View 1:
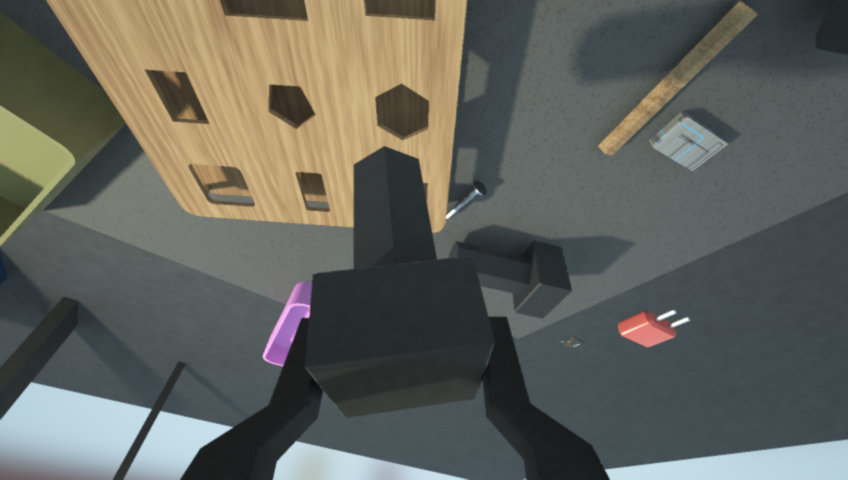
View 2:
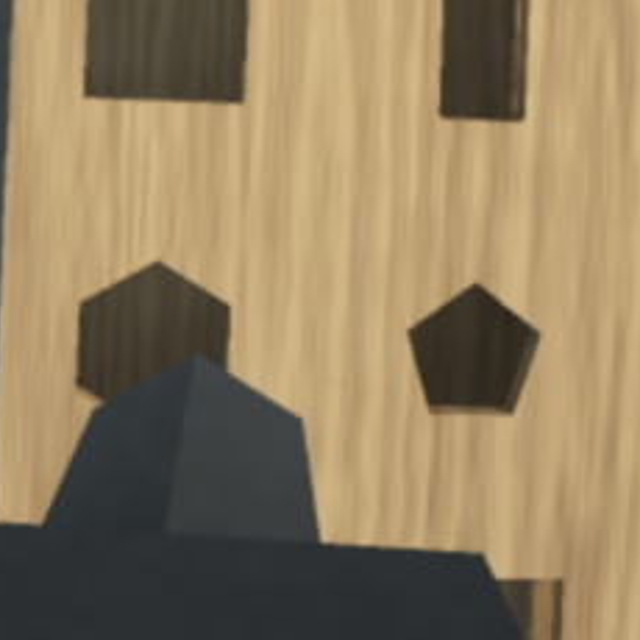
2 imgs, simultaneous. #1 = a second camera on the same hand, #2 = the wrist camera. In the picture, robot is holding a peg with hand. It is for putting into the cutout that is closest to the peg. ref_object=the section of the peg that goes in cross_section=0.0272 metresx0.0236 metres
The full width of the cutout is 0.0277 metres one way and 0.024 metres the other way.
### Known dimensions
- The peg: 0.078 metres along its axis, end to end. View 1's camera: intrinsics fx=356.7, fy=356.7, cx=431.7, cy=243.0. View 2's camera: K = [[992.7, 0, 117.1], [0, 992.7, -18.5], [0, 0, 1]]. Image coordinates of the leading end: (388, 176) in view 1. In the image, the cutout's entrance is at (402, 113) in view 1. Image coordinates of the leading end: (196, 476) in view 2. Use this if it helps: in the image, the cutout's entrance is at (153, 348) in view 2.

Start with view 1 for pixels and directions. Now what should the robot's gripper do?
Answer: Tilt the peg's tail end 12° left, pivoting on its leading end. Turn it 3° clockwise, as seen from its tail end. Shift the peg 1.3 mm towards the camera. Then slide it straight in.

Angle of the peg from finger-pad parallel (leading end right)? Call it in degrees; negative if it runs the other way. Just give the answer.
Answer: -8
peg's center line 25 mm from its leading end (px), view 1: (392, 225)
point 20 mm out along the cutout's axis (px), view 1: (396, 137)
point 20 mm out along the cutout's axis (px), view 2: (169, 400)
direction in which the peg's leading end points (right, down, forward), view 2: [0.13, 0.07, 0.99]
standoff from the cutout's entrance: 44.4 mm
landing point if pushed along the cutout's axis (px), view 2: (154, 340)
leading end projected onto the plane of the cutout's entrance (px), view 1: (402, 116)
